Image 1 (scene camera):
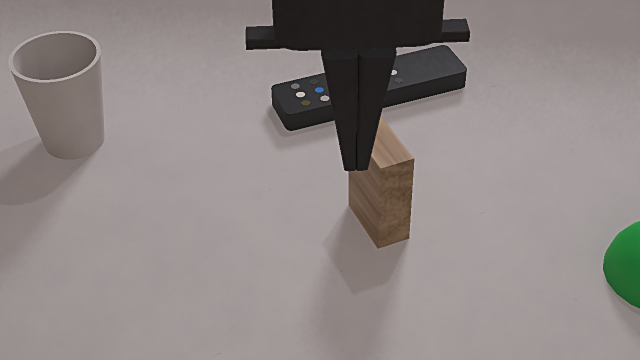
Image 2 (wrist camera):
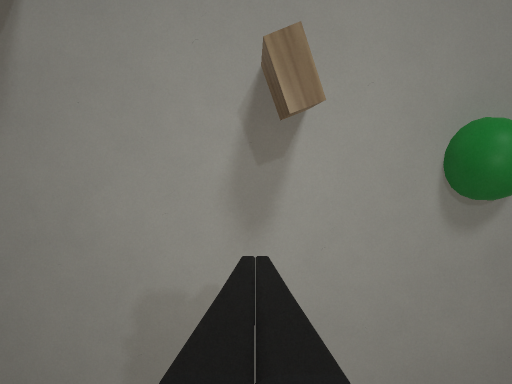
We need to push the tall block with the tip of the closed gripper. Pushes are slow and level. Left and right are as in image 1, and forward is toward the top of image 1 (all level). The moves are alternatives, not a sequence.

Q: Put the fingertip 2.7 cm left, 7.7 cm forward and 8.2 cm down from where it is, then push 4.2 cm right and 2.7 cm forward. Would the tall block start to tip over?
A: Yes.

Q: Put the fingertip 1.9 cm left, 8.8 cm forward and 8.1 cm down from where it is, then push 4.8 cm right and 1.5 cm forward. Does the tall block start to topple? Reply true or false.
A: true
